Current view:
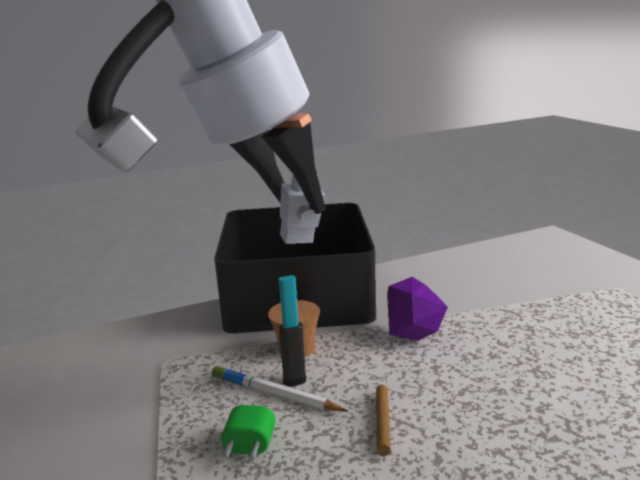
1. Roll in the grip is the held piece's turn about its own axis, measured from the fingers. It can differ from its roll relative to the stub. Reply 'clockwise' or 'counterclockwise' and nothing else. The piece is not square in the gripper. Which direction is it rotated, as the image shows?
clockwise
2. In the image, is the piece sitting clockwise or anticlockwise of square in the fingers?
clockwise
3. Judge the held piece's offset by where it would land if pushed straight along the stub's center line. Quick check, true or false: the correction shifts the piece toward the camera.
True
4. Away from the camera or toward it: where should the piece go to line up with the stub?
Toward it
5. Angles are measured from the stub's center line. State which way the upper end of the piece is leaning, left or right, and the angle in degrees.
Right, 11 degrees
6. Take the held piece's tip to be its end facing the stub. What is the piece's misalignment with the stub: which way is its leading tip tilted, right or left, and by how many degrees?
Left, 11 degrees
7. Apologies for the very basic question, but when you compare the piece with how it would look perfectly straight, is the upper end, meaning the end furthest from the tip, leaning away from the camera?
No
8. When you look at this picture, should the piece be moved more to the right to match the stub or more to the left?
left
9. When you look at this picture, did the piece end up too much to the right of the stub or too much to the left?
right
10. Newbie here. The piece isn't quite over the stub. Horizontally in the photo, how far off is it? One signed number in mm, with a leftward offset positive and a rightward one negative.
-9.7 mm
